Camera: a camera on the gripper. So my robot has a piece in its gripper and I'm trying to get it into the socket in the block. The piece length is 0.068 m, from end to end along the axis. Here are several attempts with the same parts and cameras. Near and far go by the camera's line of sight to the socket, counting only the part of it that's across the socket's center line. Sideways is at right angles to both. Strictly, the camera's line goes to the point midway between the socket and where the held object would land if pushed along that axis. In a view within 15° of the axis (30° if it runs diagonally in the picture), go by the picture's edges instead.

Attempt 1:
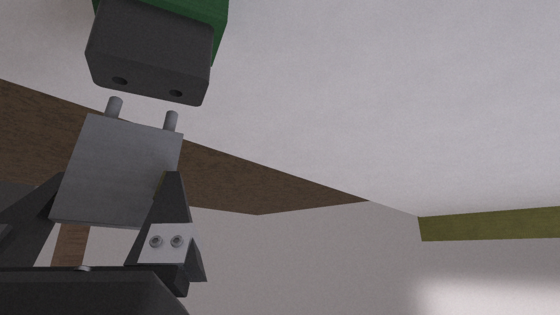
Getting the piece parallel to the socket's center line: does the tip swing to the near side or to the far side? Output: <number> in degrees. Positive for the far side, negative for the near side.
-2
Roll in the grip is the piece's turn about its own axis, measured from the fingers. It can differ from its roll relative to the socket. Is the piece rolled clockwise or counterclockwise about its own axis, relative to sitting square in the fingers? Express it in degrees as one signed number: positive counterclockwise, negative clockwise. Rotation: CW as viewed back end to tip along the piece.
-24
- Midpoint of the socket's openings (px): [148, 87]
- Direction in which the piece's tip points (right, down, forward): [0.04, -0.92, 0.39]

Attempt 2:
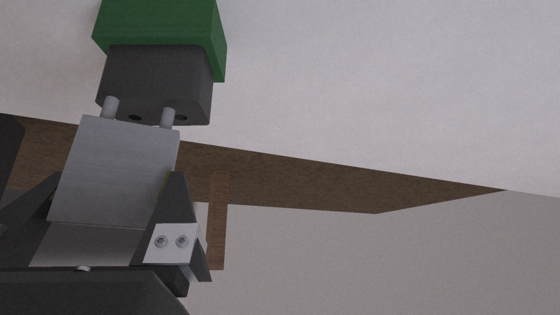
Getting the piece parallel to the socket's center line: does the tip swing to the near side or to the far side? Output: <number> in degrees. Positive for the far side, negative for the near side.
2
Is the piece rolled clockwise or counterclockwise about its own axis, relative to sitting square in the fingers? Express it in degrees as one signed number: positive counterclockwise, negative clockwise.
-18
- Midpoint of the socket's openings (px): [158, 117]
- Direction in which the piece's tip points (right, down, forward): [0.06, -0.94, 0.34]

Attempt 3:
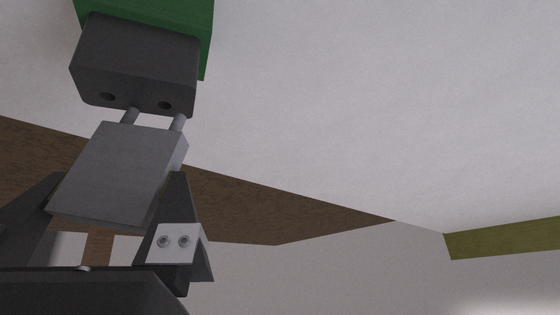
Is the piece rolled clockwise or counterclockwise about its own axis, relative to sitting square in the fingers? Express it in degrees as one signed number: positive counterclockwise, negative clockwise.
0
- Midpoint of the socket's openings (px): [137, 101]
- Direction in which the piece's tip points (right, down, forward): [0.17, -0.84, 0.51]

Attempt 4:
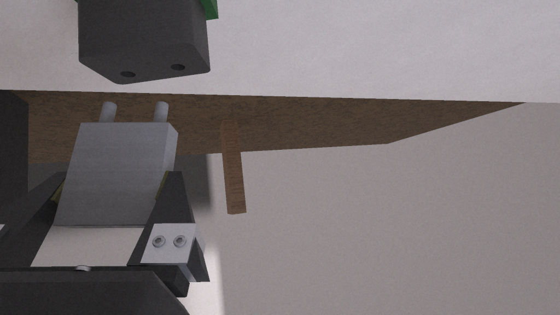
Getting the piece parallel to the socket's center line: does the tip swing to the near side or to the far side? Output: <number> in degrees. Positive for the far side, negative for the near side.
-8
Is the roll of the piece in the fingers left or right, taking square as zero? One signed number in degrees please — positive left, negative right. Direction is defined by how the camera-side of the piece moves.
0
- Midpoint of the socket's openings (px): [152, 70]
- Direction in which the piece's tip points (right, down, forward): [-0.01, -0.94, 0.34]

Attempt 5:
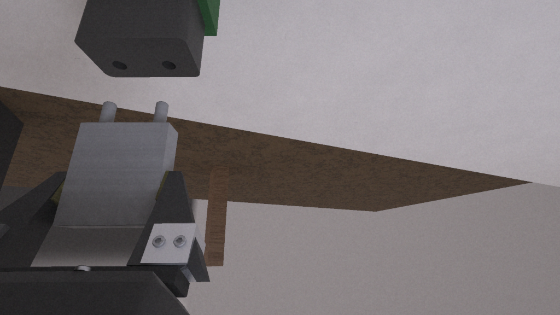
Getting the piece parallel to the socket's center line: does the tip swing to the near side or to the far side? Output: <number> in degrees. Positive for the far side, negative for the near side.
0
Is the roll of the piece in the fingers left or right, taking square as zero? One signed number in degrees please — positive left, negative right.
0
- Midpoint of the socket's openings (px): [144, 65]
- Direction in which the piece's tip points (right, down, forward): [-0.01, -0.94, 0.34]

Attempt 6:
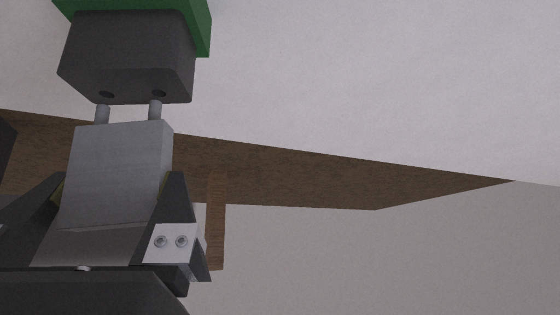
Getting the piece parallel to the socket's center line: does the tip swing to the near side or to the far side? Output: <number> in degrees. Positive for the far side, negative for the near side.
-2
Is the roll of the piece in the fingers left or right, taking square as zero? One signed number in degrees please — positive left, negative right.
1
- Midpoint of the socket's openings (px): [132, 93]
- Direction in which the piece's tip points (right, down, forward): [-0.09, -0.94, 0.34]

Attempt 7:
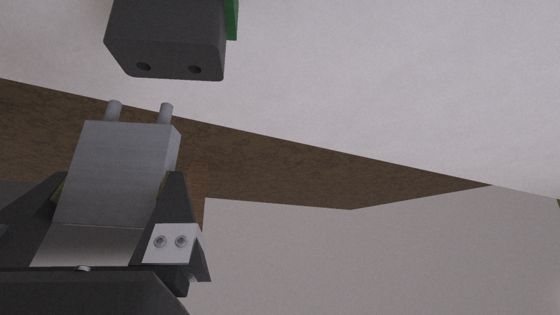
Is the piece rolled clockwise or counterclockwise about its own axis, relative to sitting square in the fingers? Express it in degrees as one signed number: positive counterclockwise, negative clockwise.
0
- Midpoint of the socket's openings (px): [169, 68]
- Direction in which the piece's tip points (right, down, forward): [0.05, -0.94, 0.33]

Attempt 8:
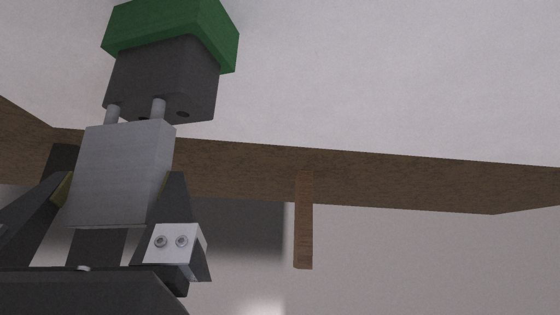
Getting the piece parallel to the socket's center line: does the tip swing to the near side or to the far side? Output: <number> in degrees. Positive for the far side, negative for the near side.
-2
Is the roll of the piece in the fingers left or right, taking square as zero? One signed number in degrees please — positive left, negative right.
12
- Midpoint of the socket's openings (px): [163, 116]
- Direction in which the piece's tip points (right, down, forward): [-0.01, -0.94, 0.34]
